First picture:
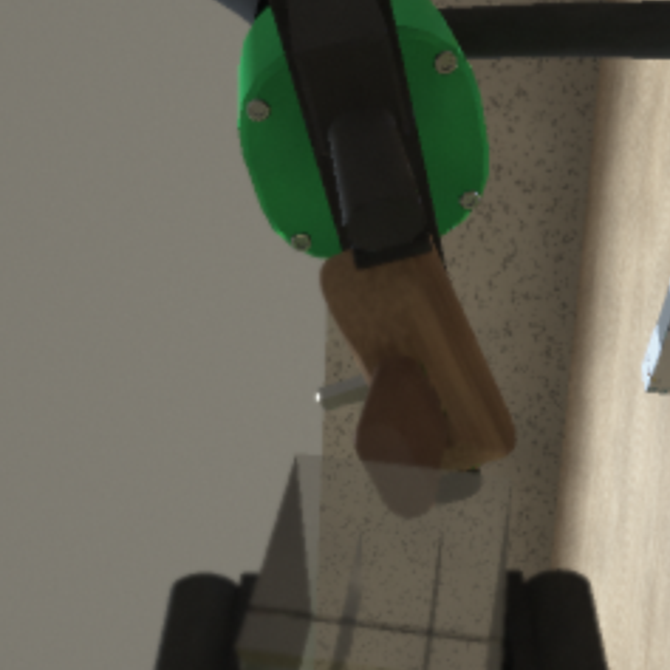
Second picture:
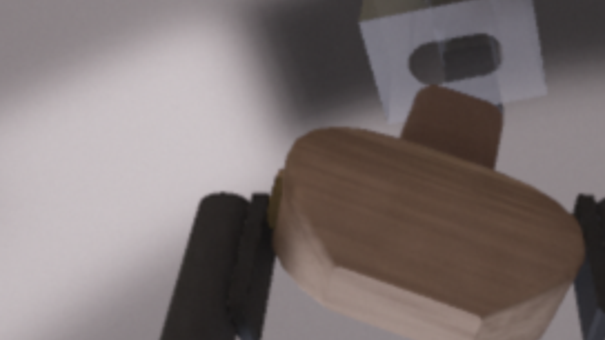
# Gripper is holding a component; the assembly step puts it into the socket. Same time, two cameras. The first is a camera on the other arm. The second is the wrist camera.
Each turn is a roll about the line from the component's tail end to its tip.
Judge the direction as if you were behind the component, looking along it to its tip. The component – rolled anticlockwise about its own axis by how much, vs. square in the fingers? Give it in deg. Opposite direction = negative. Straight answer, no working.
-14

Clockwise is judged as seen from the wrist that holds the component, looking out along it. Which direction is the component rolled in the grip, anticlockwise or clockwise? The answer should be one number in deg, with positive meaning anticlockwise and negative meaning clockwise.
-14

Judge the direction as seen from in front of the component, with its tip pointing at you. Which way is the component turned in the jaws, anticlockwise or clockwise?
Anticlockwise

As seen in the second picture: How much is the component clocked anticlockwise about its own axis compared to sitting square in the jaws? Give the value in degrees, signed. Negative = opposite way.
-14
